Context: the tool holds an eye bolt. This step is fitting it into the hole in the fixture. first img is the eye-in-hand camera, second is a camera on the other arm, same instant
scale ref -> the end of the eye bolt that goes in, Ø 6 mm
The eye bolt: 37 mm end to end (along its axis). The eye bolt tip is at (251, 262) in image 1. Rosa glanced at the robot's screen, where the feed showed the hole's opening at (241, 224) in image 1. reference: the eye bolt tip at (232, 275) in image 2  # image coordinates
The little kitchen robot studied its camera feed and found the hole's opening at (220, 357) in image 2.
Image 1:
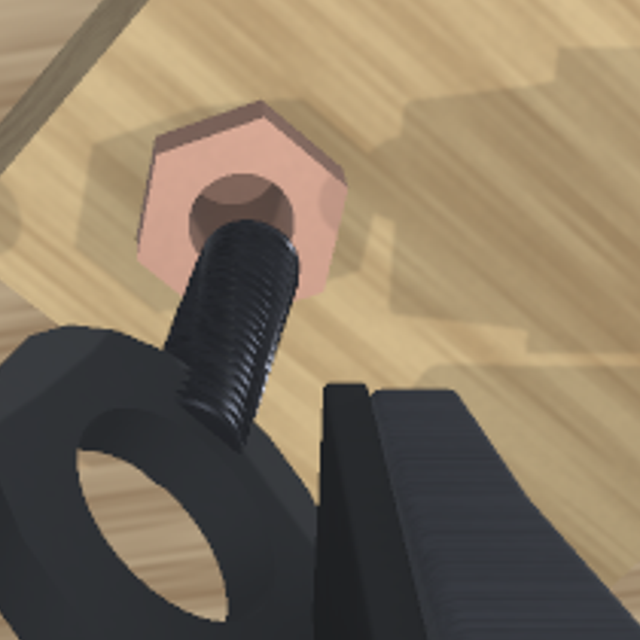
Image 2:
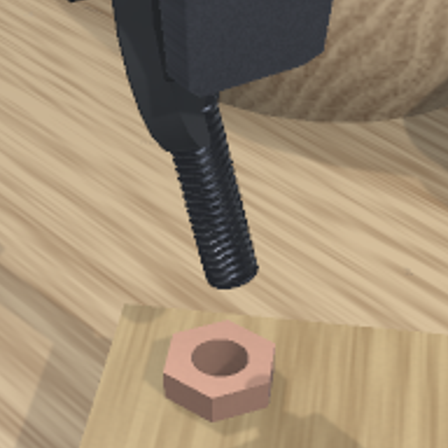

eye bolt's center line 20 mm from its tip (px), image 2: (186, 98)
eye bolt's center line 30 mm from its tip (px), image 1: (138, 577)
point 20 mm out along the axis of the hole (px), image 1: (258, 349)
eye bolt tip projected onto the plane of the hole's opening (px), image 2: (231, 353)

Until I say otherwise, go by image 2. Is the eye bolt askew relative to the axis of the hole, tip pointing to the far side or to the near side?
near side

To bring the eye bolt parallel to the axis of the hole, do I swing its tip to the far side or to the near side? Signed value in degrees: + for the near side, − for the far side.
-6
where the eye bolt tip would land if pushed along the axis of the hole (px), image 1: (242, 200)

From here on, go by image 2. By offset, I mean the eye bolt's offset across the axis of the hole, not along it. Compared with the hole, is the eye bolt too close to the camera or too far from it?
Too far
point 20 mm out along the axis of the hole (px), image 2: (220, 207)

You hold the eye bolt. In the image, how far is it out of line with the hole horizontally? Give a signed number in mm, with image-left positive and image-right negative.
-1 mm

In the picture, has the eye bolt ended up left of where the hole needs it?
No
